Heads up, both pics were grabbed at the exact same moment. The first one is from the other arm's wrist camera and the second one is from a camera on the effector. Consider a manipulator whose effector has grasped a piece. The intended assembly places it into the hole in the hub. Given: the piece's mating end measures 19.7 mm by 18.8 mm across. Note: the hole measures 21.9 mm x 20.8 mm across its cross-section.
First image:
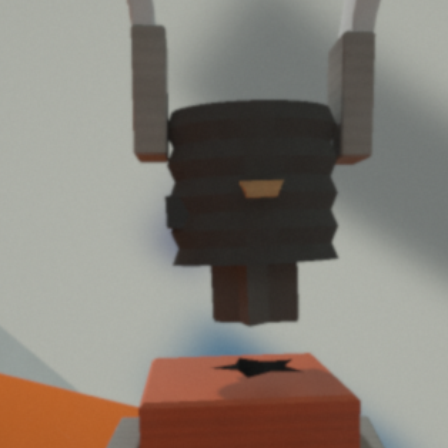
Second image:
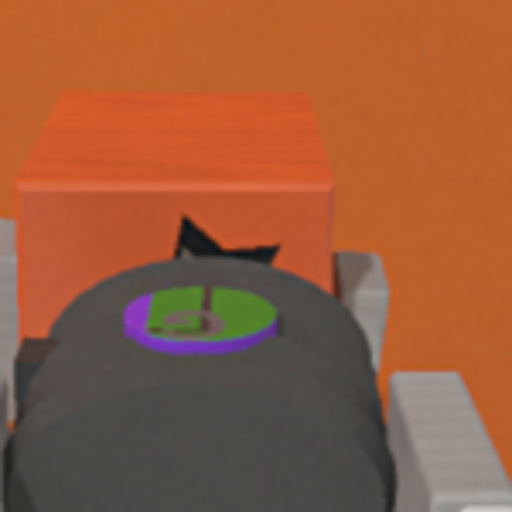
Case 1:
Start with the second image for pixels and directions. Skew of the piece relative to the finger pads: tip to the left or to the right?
Right
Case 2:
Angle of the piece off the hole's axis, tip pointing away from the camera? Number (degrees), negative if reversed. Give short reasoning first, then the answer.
If it were straight, the piece would be seen about 21° from end-on
It's seen about 21° from end-on
Its tail end leans 21 - 21 = 0°
So: 0
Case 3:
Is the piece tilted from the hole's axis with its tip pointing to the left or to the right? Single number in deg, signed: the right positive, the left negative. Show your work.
Tip at (210, 322)
30 mm back along its center line: (201, 427)
If it were straight, that would be at (208, 426)
The difference has a component of 6.9 px to the left
At about 9.74 px/mm, that's 6.9 / 9.74 = 0.7 mm
Its tail end leans asin(0.7 / 30) = 1° that way, so its tip points to the right
So: 1
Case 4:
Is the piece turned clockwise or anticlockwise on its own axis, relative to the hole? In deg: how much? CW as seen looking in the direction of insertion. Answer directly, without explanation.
0°
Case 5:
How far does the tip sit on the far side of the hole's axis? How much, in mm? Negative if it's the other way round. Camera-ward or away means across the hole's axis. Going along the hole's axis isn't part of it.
-0.1
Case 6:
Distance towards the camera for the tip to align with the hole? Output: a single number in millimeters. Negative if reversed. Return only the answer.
-0.1
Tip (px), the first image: (258, 320)
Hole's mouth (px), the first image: (258, 366)
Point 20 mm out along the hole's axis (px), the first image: (257, 280)
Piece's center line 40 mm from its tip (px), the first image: (251, 141)
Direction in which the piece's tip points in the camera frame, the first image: [0.04, 0.99, 0.14]
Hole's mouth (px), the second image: (210, 293)
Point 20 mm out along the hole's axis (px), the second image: (209, 350)
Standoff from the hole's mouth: 10.9 mm
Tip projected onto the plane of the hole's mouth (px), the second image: (210, 292)
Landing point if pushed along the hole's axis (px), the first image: (258, 366)
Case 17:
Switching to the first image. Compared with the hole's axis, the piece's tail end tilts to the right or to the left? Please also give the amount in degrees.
Left, 1°
